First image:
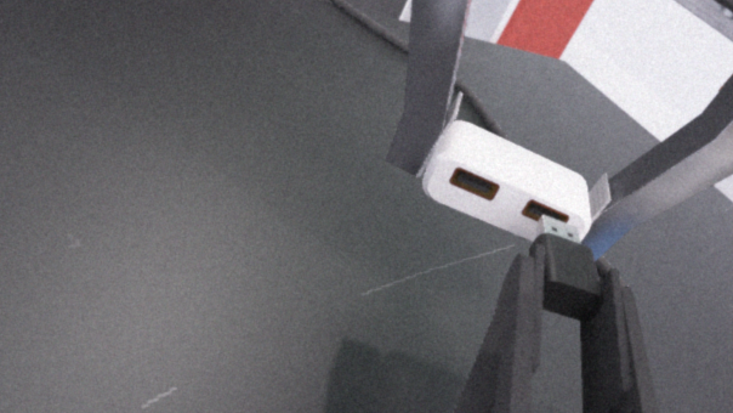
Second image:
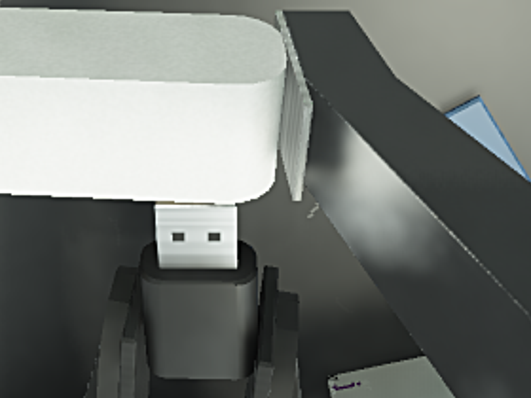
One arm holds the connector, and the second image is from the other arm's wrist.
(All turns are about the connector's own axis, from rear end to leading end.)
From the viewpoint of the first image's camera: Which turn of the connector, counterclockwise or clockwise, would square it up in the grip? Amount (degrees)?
6° counterclockwise
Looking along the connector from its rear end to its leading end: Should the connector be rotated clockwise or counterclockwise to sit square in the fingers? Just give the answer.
counterclockwise
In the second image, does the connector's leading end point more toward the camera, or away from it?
toward
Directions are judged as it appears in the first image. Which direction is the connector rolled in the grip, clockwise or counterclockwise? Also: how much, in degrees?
6° clockwise
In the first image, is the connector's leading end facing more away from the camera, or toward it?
away
